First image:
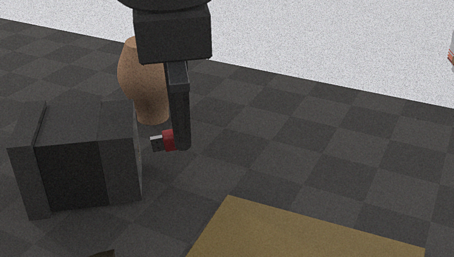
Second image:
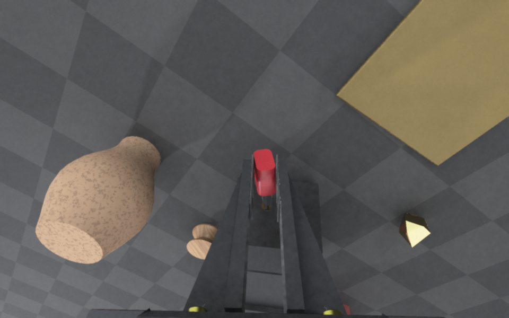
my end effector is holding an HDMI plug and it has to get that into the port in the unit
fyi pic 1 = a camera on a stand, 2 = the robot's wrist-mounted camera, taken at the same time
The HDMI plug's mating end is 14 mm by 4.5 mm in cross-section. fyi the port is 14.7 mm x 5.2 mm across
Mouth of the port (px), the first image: [138, 152]
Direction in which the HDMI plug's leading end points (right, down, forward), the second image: [0.05, 0.75, 0.66]
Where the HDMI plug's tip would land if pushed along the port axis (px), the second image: [265, 208]
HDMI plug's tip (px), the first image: [151, 143]
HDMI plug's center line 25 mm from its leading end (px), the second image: [264, 162]
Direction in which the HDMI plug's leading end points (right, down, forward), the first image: [-0.98, 0.18, -0.10]
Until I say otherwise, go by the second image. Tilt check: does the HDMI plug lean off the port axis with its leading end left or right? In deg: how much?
Right, 2 deg
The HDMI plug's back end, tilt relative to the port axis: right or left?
Left
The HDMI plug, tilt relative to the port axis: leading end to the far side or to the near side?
Far side
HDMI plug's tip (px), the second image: [265, 196]
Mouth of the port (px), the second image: [266, 201]
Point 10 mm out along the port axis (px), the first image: [152, 150]
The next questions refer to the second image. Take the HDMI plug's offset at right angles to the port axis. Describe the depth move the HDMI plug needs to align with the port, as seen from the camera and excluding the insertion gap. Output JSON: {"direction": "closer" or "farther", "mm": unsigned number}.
{"direction": "farther", "mm": 6}
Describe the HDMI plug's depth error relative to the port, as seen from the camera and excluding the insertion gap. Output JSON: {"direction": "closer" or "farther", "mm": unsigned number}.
{"direction": "closer", "mm": 6}
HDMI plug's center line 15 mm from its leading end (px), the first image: [172, 140]
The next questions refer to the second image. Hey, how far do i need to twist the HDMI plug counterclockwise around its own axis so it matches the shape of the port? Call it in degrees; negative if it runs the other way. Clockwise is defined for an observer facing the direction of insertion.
-15
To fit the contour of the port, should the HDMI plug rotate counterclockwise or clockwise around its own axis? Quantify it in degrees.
Clockwise, 15 deg
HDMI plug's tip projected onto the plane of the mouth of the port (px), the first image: [137, 145]
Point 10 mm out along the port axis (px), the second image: [267, 188]
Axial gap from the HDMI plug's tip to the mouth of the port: 10 mm
